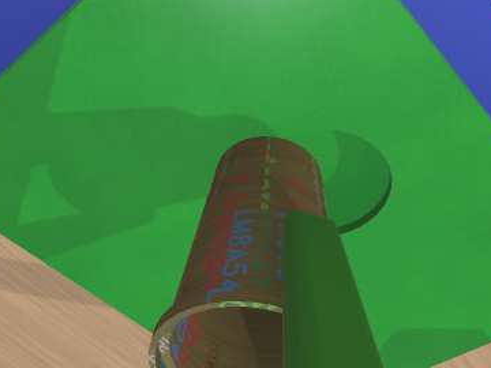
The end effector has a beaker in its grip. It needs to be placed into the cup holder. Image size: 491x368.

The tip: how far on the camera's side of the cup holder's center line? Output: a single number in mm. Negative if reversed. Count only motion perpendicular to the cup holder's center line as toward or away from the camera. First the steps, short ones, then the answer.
Tip at (268, 180), cup holder at (319, 187)
Gap along the axis ≈ 10.9 mm
Pushed straight in, it lands at (267, 147)
Its miss has a component of 43.1 px closer to the camera
Scale that way ≈ 3.12 px/mm
Offset = 43.1 / 3.12 = 13.8 mm
Final answer: 13.8
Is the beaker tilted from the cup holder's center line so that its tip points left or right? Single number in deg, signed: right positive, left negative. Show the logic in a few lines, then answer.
Tip at (268, 180)
30 mm back along its center line: (256, 309)
If it were straight, that would be at (271, 314)
The difference has a component of 13.9 px left
At about 6.22 px/mm, that's 13.9 / 6.22 = 2.2 mm
Its rear end leans asin(2.2 / 30) = 4° that way, so its tip points right
Final answer: 4
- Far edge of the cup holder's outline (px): (322, 237)
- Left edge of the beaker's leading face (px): (216, 181)
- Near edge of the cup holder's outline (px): (315, 129)
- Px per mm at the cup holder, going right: 4.0
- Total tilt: 5°
